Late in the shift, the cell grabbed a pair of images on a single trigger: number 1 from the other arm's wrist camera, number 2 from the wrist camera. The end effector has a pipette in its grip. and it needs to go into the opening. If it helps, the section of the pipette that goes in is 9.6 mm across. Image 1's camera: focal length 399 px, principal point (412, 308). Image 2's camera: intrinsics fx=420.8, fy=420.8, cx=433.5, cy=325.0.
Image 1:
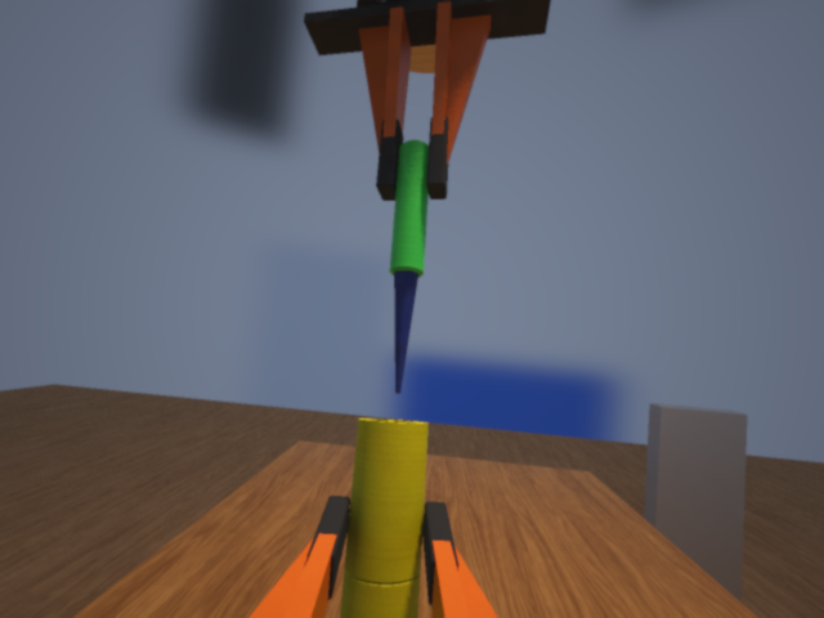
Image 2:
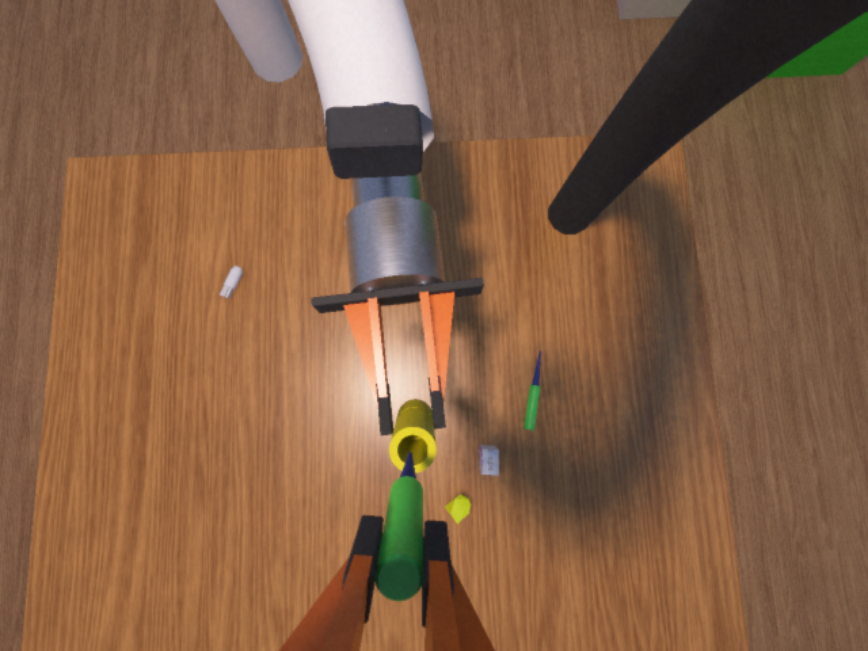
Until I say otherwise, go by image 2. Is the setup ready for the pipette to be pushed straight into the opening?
Yes. It's lined up and straight, so push it straight in.
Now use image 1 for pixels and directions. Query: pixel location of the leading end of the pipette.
(397, 393)
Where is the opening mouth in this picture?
(393, 421)
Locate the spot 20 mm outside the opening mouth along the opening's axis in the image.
(397, 365)
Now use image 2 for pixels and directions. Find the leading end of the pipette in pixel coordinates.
(410, 453)
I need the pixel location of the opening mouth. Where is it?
(412, 450)
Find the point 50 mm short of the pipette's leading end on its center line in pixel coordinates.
(406, 496)
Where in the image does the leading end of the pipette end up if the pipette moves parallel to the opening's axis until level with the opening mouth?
(410, 447)
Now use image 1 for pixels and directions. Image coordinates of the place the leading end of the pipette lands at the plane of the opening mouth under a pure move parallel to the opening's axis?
(395, 421)
